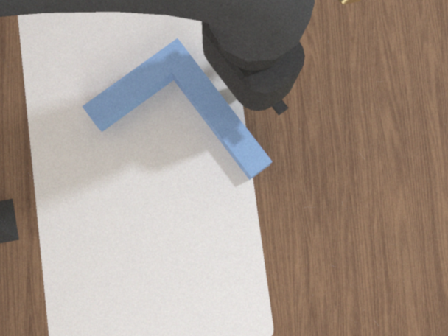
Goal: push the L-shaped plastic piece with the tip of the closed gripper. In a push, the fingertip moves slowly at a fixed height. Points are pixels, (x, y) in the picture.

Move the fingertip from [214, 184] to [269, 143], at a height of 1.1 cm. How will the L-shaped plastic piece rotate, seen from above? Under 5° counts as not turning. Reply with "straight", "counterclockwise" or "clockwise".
counterclockwise
